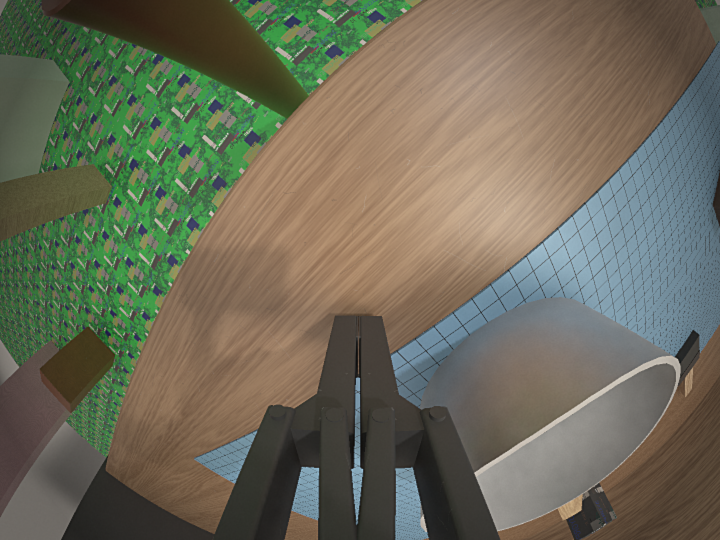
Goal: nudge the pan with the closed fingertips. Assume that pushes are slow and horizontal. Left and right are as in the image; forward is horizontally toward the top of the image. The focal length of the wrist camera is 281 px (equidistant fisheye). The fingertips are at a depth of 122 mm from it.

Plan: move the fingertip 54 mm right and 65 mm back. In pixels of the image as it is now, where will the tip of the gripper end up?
[448, 420]

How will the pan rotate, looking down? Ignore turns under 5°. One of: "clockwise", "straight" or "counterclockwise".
counterclockwise

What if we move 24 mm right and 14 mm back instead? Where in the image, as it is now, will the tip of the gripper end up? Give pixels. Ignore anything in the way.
[408, 359]

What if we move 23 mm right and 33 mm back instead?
[402, 387]
